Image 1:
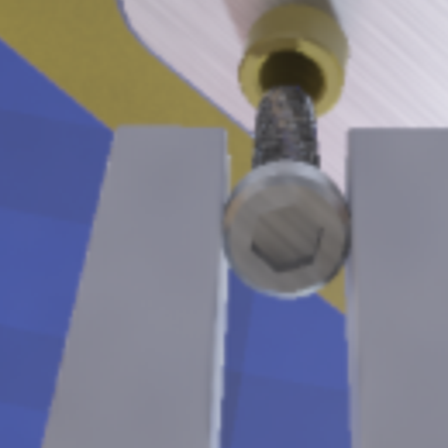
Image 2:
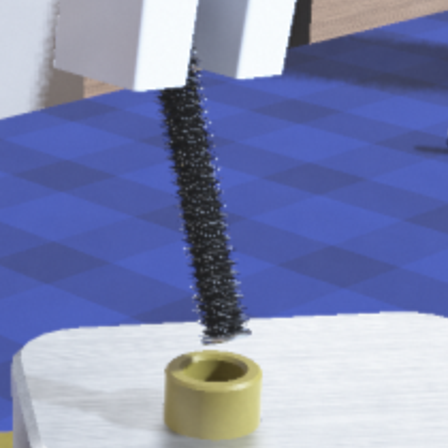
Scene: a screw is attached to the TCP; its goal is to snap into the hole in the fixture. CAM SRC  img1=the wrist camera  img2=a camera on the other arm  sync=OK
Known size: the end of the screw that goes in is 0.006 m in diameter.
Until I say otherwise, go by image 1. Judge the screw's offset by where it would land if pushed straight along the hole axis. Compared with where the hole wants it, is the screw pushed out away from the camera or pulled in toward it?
Pushed out

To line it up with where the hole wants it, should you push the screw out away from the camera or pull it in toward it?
Pull in

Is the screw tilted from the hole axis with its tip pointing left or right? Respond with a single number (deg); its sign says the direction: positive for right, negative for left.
-3

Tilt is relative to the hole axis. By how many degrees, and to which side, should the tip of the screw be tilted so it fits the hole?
3° to the right

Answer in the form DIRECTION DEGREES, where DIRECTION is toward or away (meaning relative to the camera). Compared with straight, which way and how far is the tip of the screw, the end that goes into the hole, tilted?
away 22

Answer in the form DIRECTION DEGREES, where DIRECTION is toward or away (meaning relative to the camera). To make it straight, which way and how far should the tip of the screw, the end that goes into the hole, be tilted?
toward 22
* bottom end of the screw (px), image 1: [285, 113]
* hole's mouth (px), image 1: [290, 80]
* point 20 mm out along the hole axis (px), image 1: [262, 196]
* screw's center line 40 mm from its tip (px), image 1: [286, 226]
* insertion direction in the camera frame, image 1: [0.15, -0.42, 0.90]
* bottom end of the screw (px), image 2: [226, 340]
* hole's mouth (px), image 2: [213, 367]
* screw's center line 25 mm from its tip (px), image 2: [183, 114]
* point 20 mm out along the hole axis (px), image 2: [219, 195]
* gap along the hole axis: 4 mm
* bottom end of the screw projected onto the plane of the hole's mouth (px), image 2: [225, 371]
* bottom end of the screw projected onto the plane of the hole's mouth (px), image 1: [290, 93]
